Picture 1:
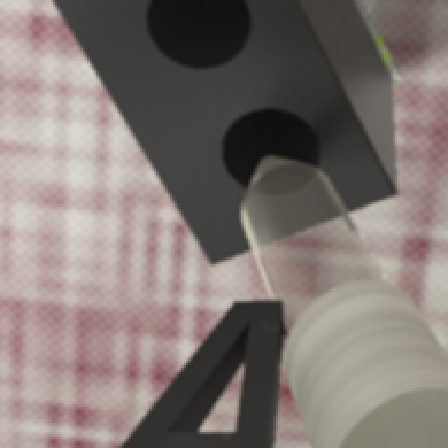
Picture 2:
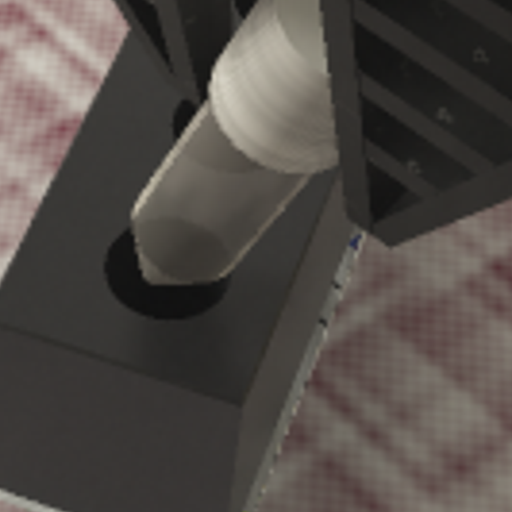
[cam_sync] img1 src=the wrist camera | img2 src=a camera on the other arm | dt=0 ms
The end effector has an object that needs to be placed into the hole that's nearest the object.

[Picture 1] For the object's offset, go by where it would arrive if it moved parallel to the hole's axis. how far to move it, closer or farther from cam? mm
closer, 1.6 mm

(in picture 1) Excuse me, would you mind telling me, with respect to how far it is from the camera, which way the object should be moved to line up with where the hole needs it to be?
Nearer the camera

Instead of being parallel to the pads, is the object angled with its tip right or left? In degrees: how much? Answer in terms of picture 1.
19° left

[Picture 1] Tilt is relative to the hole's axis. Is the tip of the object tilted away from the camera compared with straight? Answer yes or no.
yes

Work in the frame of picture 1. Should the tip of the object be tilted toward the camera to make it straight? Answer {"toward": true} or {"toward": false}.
{"toward": true}

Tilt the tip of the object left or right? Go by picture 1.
Right

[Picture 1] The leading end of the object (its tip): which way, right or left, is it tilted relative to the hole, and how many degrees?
Left, 18°

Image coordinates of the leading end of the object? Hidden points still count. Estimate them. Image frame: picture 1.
(269, 166)

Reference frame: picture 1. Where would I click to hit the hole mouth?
(271, 152)

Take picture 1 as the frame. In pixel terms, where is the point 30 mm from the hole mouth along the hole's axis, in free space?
(238, 331)

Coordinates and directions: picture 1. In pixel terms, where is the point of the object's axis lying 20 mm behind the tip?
(313, 258)

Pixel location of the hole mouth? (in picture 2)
(168, 268)

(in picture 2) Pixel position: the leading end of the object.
(155, 272)

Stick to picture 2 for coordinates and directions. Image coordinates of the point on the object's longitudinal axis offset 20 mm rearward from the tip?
(227, 178)

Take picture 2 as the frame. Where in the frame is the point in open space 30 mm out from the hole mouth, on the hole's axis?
(183, 55)

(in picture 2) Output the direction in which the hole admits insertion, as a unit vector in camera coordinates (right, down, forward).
[0.04, 0.57, 0.82]

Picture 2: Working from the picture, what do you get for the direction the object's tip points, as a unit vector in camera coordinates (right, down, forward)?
[-0.23, 0.39, 0.89]

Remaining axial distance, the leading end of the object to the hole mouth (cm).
0.06 cm

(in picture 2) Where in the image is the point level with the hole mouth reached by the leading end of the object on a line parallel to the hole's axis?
(155, 276)

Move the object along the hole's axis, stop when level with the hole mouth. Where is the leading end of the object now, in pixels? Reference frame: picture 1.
(270, 163)

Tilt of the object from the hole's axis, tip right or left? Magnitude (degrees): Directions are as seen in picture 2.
17° left

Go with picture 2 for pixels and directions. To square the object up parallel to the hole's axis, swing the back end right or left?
Left

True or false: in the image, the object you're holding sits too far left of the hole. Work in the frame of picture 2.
True

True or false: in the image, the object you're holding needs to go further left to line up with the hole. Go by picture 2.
False
